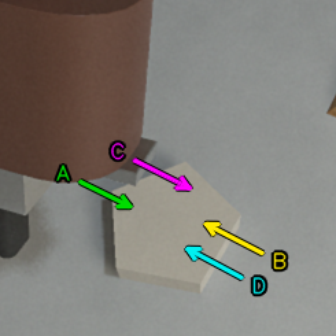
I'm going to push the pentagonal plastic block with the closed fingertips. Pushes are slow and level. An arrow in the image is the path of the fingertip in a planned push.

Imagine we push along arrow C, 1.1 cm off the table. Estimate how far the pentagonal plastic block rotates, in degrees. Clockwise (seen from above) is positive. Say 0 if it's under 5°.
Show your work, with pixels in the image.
The push goes from [134, 160] to [189, 187].
In the image, it goes mostly right.
The center of mass is at [171, 228].
The push's line passes above the center of mass.
Pushing right, above the center of mass, turns it clockwise.
Answer: 29
